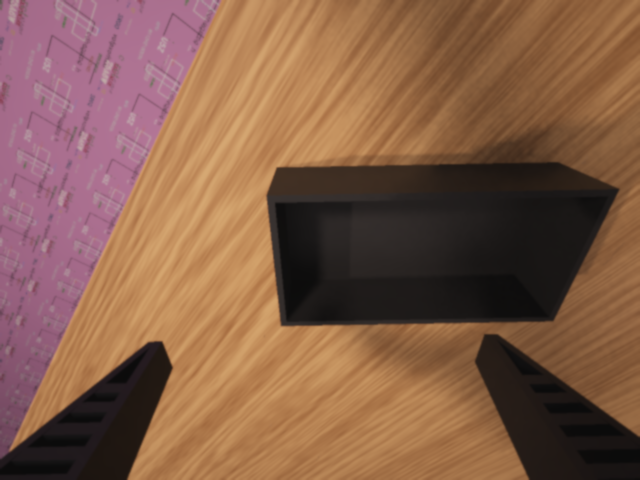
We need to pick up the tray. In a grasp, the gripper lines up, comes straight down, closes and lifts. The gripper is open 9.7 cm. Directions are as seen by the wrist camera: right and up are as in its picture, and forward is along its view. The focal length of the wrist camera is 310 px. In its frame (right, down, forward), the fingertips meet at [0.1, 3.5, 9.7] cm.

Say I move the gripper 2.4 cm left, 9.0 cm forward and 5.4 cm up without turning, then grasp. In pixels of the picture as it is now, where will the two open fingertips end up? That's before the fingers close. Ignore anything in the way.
[200, 210] and [361, 207]

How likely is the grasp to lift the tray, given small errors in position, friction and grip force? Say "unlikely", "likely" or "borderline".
likely

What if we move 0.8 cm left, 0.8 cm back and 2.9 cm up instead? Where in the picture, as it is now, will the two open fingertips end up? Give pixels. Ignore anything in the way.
[127, 262] and [467, 255]

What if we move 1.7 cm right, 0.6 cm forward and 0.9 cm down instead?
[227, 376] and [520, 370]
